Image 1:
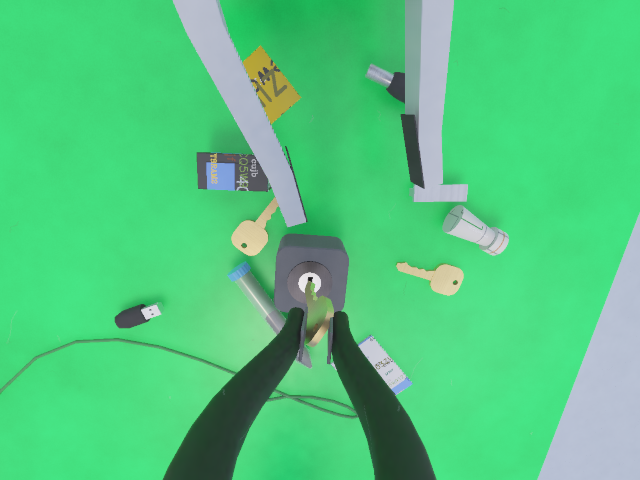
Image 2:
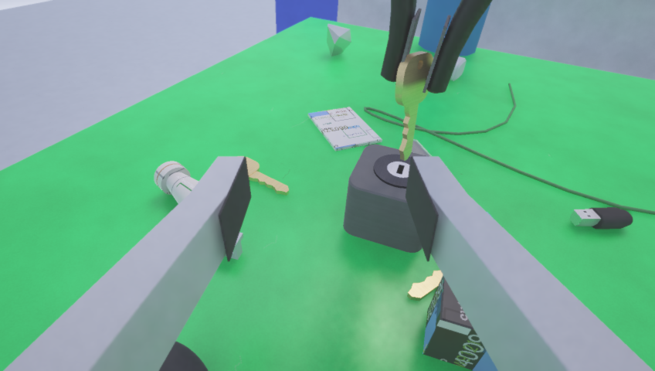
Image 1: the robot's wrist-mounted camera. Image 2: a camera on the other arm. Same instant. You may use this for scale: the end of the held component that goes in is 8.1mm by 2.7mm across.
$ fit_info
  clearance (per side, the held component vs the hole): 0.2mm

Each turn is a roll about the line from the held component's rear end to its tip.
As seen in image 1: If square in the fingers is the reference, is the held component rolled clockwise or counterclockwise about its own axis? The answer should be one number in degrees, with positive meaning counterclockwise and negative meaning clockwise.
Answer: -28

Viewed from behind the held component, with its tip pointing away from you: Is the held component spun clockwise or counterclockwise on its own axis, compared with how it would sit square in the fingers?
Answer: clockwise

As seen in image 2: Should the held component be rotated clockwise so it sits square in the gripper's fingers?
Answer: no
